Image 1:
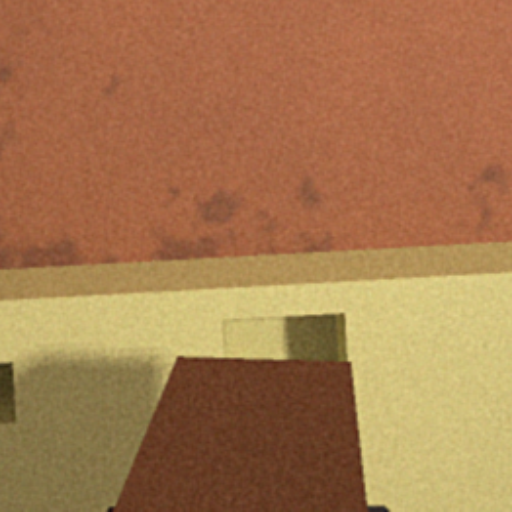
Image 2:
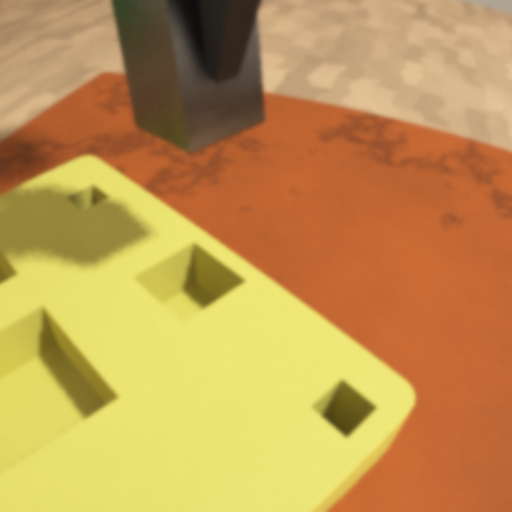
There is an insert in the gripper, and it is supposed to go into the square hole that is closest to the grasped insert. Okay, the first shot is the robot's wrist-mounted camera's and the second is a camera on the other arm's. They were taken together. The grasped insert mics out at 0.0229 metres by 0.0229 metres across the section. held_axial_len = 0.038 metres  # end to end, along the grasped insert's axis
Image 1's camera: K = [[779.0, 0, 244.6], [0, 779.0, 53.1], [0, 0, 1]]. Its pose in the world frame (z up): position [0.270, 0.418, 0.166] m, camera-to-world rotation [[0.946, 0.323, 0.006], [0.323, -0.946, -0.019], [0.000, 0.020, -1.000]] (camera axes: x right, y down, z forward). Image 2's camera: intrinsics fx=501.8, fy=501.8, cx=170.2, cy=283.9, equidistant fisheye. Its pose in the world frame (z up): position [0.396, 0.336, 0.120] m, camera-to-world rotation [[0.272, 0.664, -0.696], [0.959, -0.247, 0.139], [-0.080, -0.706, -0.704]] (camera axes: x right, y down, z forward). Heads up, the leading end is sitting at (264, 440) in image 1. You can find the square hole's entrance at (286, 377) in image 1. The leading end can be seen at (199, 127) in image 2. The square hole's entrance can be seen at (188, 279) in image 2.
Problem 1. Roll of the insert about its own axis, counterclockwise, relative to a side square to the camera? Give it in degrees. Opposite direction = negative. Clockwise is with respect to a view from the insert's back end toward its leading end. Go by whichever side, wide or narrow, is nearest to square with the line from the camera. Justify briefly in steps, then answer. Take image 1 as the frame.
Across its leading end, its midline runs from (186, 437) to (343, 443)
Square to the camera, that would run from (186, 428) to (343, 453)
So it's rolled about 7° counterclockwise
Answer: 7
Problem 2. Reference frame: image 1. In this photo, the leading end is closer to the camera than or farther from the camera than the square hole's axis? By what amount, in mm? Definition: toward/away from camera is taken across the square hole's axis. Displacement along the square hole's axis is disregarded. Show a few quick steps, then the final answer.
Image 1: leading end at (264, 440), square hole at (286, 377)
Image 2: leading end at (199, 127), square hole at (188, 279)
Let g be the gap along the axis, d the offset away from image 1's camera, and s the offset to the right in image 1
s ≈ -4.3 mm
In image 1 it looks 7.3 mm out along the axis: 0.4 g + 0.91 d + 0.03 s = 7.3
In image 2 it looks 37.0 mm out along the axis: 0.71 g - 0.43 d - 0.55 s = 37.0
Solving: g = 42.4 mm, d = -10.5 mm
Answer: closer, 10.5 mm
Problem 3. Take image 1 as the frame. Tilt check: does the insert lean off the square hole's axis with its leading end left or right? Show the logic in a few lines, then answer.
Leading end at (264, 440)
10 mm back along its center line: (259, 484)
If it were straight, that would be at (266, 483)
The difference has a component of 7.4 px left
At about 8.34 px/mm, that's 7.4 / 8.34 = 0.9 mm
Its back end leans asin(0.9 / 10) = 5° that way, so its leading end points right
Answer: right
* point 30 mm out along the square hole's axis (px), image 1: (297, 465)
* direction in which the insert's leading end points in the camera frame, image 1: [0.09, -0.04, 1.00]
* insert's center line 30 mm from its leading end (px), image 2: (183, 8)
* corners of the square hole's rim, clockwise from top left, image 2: (132, 277), (194, 241), (246, 280), (182, 323)
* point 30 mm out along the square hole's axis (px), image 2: (182, 191)
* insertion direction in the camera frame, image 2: [0.08, 0.71, 0.70]
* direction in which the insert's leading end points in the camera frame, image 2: [0.14, 0.74, 0.65]
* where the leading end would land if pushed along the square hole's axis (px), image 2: (205, 254)
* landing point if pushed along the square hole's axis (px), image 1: (258, 324)
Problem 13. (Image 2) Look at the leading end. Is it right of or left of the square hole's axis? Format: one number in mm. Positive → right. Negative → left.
5.3
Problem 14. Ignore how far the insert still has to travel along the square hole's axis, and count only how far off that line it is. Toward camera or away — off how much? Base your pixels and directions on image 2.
10.0 mm away from the camera.
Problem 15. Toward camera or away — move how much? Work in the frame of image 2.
10.0 mm toward the camera.
